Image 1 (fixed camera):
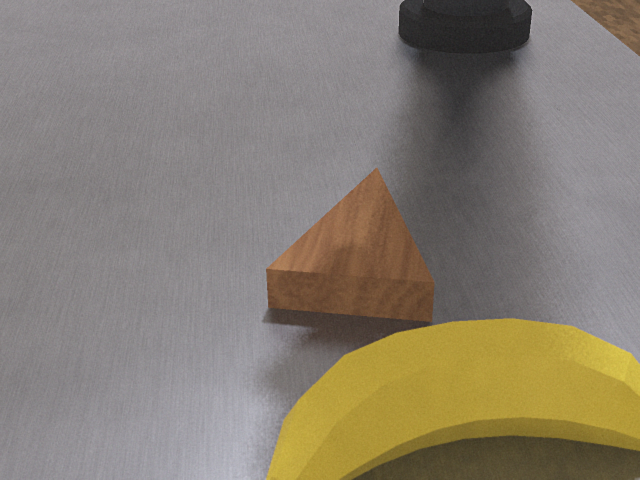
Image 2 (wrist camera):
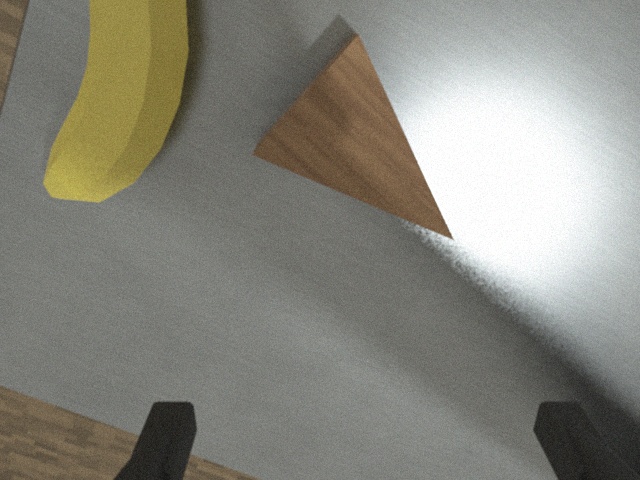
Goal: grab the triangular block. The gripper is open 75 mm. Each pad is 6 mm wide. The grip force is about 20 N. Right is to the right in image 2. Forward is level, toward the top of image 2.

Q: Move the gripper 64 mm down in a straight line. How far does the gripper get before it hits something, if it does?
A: All the way
